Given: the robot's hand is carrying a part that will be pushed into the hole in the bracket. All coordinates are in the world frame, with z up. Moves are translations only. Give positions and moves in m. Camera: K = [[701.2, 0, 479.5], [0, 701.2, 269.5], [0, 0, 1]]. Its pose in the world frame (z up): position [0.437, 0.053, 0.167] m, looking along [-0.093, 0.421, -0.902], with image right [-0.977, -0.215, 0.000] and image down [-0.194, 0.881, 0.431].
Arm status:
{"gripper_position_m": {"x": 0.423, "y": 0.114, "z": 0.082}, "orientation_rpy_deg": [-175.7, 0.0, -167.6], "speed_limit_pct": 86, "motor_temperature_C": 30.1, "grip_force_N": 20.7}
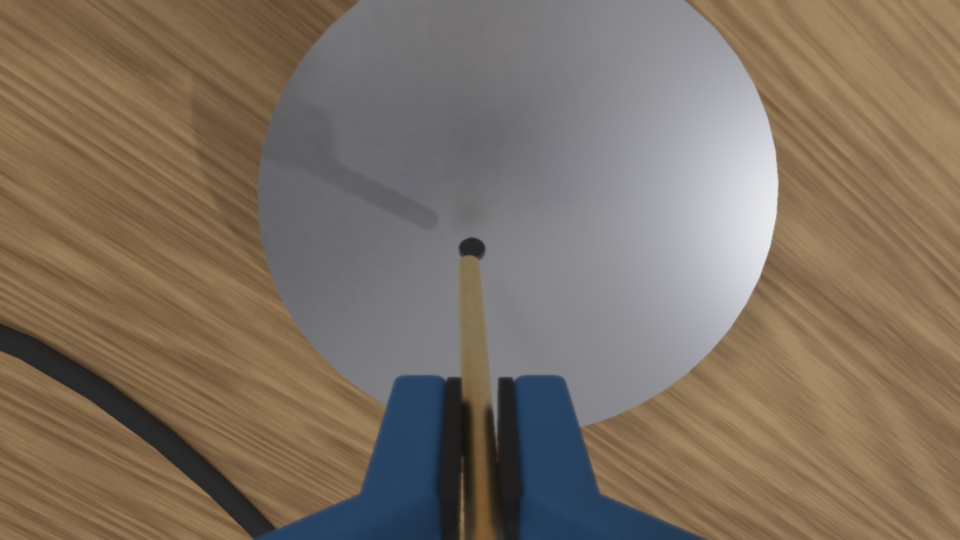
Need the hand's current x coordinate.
0.423 m
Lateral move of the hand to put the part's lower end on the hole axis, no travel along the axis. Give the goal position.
{"x": 0.422, "y": 0.116, "z": 0.082}
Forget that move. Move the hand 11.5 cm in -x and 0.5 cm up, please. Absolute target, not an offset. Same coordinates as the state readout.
{"x": 0.308, "y": 0.114, "z": 0.087}
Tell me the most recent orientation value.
[-175.7, 0.0, -167.6]
